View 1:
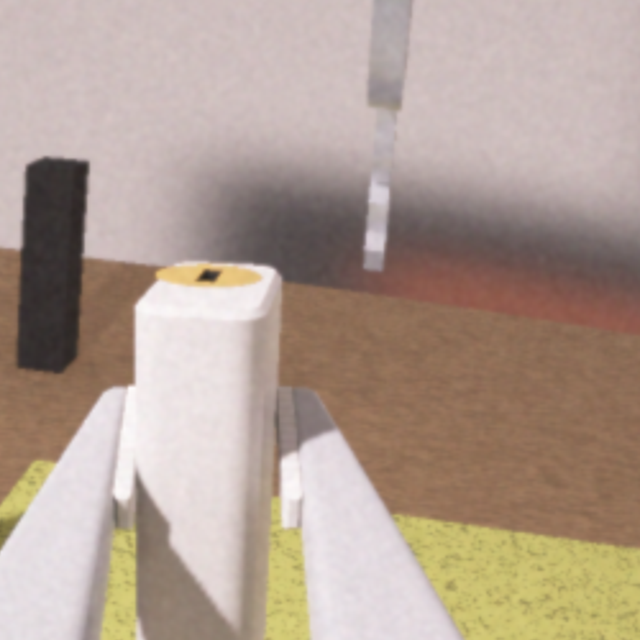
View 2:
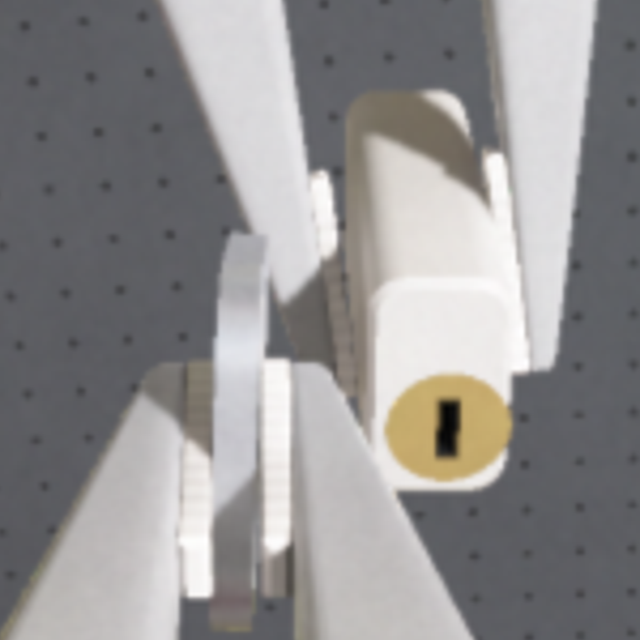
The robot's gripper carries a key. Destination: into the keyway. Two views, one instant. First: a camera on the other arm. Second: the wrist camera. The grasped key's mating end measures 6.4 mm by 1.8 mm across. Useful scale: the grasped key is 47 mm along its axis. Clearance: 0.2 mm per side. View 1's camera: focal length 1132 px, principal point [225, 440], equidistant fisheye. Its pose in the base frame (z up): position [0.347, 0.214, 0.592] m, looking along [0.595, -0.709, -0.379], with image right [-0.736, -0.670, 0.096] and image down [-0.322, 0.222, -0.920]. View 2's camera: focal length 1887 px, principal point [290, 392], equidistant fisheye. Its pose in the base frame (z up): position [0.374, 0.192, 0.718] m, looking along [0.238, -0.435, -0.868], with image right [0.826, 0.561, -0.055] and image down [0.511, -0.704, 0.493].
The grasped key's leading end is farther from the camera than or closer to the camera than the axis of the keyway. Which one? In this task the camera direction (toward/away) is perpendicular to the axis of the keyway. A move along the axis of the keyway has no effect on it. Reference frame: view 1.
closer

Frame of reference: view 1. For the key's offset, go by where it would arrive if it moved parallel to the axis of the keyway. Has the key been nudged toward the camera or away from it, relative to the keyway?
Toward it

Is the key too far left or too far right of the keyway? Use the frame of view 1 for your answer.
right

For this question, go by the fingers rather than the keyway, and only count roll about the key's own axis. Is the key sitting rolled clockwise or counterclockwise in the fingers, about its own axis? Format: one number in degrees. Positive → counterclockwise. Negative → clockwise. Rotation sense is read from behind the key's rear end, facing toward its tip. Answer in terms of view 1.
-2

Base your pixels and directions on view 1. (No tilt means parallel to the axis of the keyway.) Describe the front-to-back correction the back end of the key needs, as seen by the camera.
Leaning away from the camera

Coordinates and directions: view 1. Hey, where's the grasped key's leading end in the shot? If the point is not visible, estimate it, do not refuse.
[373, 265]

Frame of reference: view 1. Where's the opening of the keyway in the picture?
[209, 275]

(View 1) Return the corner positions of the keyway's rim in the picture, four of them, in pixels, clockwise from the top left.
[204, 269], [223, 270], [215, 282], [194, 281]

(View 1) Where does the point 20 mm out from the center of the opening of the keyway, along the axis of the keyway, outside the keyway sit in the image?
[213, 103]

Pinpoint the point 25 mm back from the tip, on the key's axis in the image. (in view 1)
[393, 30]

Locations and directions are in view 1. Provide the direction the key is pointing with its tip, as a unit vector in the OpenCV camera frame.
[-0.01, 0.79, 0.62]

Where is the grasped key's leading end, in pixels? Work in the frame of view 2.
[253, 334]

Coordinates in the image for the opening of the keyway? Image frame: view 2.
[448, 428]

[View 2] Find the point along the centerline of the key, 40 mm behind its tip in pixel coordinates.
[237, 448]

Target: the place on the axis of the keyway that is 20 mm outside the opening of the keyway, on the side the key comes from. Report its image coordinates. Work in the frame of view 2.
[467, 546]

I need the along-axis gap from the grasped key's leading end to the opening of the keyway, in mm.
5.2 mm

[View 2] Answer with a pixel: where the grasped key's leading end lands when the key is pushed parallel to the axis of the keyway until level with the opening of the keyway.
[253, 307]

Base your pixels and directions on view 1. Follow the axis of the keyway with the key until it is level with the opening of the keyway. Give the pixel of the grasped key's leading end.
[370, 315]

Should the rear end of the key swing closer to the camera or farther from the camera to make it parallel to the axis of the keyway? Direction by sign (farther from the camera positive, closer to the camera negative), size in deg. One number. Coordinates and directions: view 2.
+17

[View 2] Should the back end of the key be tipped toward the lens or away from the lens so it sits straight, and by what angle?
Away from the lens, 17°

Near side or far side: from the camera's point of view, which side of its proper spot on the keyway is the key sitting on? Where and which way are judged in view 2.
Near side

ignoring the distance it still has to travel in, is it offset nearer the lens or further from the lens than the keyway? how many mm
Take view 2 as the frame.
nearer the lens, 15.2 mm
